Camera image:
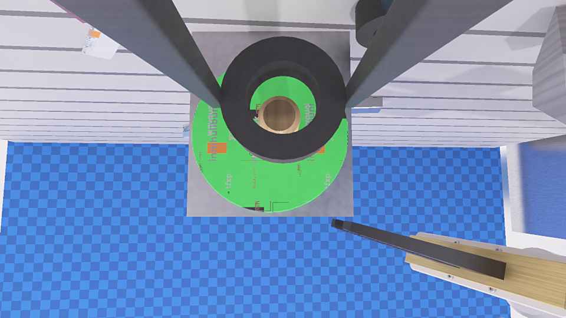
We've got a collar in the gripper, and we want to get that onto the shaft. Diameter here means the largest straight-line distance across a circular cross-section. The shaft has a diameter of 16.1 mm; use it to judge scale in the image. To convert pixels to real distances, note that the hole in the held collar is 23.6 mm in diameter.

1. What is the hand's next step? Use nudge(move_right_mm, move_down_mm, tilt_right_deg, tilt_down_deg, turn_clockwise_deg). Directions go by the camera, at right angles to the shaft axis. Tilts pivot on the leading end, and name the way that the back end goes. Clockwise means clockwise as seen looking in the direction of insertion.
nudge(-1.4, 1.4, 0, 0, 0)
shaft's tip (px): (279, 115)
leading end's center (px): (282, 108)
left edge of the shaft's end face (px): (263, 115)
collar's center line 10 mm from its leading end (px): (282, 100)
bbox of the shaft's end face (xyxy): [263, 99, 295, 131]
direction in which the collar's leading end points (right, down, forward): [0.00, 0.10, 1.00]
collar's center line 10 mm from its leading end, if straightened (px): (282, 100)
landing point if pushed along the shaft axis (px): (283, 111)
